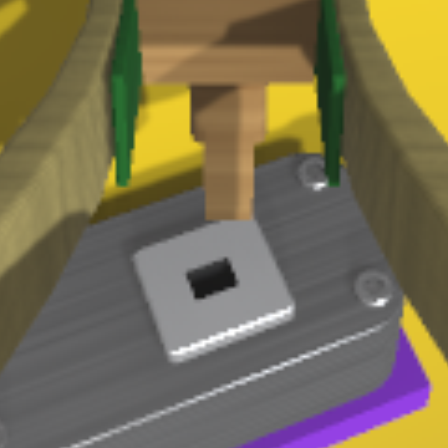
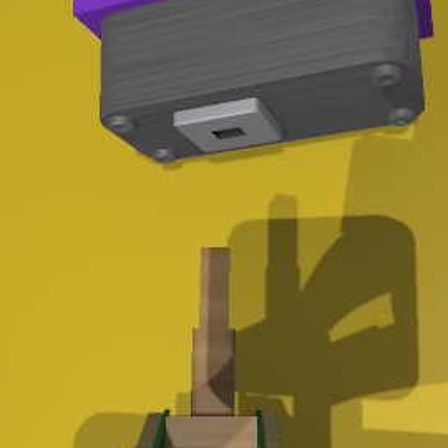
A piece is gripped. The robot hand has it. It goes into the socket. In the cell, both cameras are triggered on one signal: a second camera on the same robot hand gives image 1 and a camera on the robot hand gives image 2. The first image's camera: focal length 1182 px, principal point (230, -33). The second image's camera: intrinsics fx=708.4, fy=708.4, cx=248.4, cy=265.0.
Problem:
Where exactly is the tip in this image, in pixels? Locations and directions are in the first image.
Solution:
(228, 206)

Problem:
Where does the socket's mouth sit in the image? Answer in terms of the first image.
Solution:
(212, 278)

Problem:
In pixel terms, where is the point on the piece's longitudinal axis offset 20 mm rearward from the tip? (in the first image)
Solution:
(228, 113)

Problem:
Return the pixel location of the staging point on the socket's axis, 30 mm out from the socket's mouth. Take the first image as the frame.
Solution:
(201, 168)

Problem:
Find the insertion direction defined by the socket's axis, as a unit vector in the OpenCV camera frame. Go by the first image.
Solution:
[0.03, 0.67, 0.74]

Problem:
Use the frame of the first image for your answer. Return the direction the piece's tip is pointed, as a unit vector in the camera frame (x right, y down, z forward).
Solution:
[0.00, 0.68, 0.73]

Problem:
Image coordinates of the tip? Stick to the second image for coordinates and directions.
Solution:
(215, 249)

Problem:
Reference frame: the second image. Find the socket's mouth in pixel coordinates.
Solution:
(229, 133)

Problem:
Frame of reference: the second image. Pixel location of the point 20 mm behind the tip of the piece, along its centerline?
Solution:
(213, 345)

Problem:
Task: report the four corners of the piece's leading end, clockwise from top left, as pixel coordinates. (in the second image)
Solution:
(200, 247), (229, 247), (229, 251), (201, 251)

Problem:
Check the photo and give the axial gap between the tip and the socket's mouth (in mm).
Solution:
27.5

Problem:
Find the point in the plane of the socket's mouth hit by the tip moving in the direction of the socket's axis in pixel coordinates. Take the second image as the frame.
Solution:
(213, 126)

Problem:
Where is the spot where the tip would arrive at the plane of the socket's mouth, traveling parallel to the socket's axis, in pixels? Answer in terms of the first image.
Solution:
(235, 305)

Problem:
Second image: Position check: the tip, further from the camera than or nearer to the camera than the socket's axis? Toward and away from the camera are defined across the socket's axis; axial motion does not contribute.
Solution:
nearer

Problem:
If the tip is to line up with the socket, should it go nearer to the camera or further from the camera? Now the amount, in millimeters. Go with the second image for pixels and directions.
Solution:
4.2 mm further

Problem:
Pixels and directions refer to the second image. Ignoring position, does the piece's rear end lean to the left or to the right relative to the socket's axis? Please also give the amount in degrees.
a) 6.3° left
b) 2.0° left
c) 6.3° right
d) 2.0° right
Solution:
b

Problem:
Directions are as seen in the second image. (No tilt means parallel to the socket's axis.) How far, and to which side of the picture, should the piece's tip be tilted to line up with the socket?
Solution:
2.0° to the left

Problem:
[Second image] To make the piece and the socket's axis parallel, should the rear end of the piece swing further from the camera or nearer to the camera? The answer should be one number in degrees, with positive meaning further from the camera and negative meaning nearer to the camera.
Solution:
-0.9

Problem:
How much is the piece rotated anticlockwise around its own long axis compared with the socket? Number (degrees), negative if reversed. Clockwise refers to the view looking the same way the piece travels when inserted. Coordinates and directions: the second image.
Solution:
-21.1

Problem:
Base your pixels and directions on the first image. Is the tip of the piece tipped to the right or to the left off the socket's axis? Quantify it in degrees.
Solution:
2.0° left

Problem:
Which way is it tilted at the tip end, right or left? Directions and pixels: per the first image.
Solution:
left
